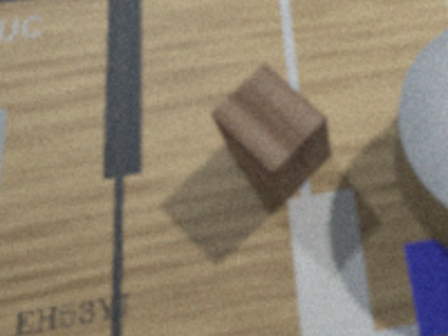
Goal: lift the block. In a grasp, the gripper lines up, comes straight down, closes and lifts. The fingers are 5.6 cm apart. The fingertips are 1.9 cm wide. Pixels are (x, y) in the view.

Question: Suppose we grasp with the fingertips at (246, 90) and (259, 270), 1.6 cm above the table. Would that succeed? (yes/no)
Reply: no
